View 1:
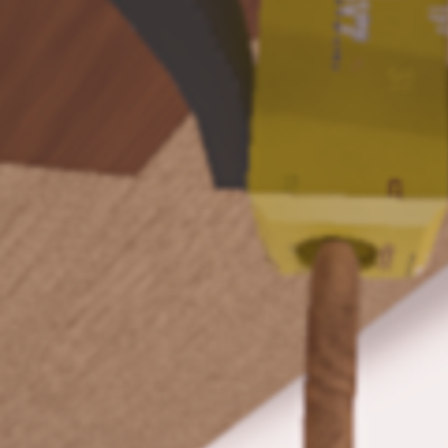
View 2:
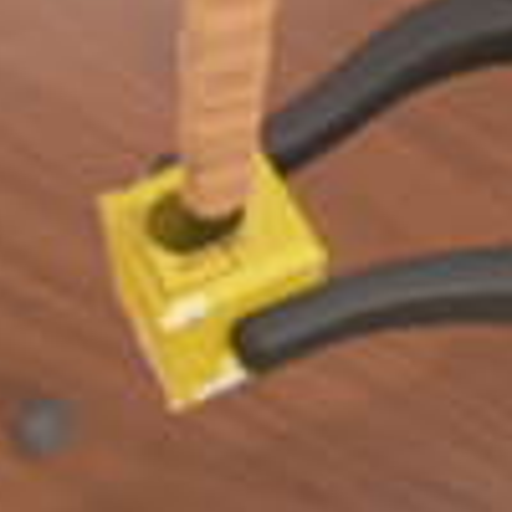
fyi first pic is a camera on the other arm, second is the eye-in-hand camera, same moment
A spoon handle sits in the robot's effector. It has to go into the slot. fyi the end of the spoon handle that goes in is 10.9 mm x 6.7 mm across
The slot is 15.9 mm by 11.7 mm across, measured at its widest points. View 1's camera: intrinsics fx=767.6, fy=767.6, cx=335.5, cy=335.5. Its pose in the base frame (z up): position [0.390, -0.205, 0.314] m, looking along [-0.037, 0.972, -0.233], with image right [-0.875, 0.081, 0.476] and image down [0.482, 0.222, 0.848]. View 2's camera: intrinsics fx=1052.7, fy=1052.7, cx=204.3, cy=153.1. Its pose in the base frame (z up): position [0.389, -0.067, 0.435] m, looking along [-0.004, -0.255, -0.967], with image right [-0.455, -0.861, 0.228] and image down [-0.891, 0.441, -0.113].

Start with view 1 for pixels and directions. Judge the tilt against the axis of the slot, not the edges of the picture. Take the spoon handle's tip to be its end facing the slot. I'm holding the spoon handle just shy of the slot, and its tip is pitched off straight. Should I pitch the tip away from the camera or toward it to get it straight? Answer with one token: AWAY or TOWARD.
TOWARD
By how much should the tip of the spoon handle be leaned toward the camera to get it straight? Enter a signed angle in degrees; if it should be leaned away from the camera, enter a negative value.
3.2°
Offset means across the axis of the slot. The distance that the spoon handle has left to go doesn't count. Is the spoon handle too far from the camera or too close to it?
Too close to the camera, by 3.6 mm.
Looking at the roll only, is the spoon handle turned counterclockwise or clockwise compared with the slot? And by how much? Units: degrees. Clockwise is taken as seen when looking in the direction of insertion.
clockwise, 5.9°
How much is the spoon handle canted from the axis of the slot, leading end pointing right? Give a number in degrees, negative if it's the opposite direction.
0.0
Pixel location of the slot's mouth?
[336, 256]
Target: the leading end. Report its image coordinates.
[335, 250]
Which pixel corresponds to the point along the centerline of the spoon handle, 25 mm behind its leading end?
[328, 432]
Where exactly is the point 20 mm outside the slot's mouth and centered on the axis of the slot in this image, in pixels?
[331, 396]
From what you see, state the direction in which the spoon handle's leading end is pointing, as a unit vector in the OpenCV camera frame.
[0.04, -0.96, 0.28]
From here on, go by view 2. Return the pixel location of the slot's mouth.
[195, 215]
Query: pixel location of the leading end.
[216, 204]
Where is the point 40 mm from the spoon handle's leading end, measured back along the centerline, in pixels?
[227, 26]
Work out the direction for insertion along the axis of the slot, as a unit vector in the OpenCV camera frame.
[0.03, 0.56, 0.83]
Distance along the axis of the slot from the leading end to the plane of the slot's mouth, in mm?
0.5 mm
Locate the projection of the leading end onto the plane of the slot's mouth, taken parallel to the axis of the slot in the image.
[216, 205]
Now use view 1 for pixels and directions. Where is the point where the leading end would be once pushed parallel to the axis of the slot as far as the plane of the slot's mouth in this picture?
[335, 247]
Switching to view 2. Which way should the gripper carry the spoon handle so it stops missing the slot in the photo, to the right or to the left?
It should carry it to the left.
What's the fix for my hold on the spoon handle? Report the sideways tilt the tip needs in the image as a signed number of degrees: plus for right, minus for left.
2.9°
